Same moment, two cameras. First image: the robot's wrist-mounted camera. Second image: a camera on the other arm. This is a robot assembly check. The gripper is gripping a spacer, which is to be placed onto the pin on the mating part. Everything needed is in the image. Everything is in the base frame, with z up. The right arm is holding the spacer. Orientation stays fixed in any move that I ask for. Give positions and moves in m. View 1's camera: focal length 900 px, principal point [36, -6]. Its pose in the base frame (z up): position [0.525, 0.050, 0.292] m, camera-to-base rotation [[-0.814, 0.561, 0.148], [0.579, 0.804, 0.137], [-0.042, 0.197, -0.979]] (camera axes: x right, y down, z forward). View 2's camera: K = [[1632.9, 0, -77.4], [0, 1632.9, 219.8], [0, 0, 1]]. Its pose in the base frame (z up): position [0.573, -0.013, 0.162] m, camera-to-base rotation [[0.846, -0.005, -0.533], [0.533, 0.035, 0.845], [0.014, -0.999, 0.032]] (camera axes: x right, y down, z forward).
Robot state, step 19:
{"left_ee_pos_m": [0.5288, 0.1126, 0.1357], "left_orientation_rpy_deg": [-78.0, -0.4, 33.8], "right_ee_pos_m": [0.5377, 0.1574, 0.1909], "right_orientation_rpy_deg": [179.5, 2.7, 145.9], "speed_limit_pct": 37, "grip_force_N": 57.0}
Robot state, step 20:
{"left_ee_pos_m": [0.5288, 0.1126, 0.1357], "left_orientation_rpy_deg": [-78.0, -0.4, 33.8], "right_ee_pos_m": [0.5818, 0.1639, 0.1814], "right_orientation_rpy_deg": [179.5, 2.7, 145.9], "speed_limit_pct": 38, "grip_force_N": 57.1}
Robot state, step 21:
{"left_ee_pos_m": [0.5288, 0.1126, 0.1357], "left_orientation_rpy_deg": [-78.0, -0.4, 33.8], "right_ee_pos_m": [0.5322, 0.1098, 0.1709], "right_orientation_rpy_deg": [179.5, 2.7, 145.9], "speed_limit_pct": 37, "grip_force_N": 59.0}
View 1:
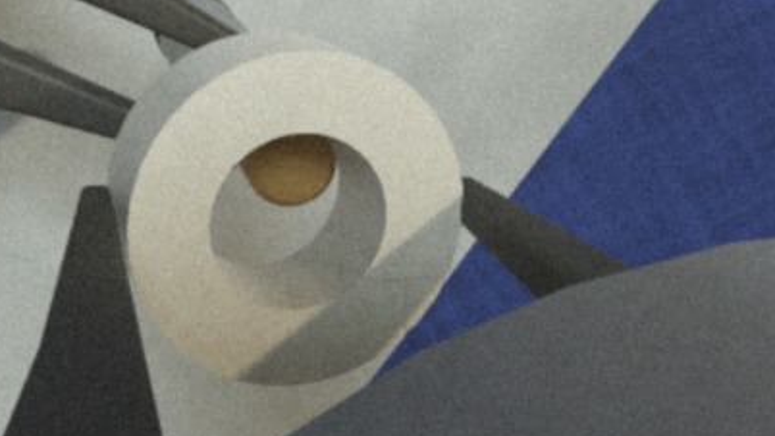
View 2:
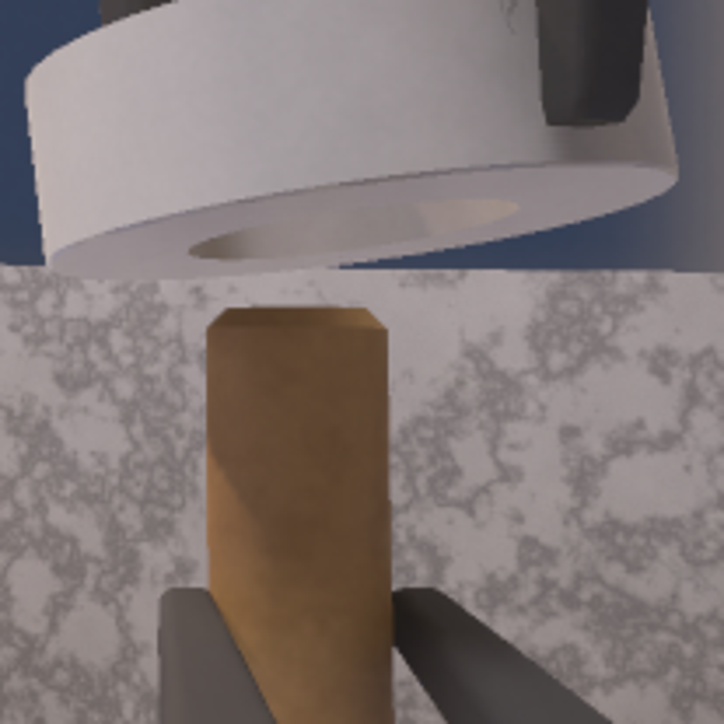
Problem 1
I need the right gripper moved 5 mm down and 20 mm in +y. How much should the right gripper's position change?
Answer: [0.0000, 0.0200, -0.0050]

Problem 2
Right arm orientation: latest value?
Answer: [179.5, 2.7, 145.9]
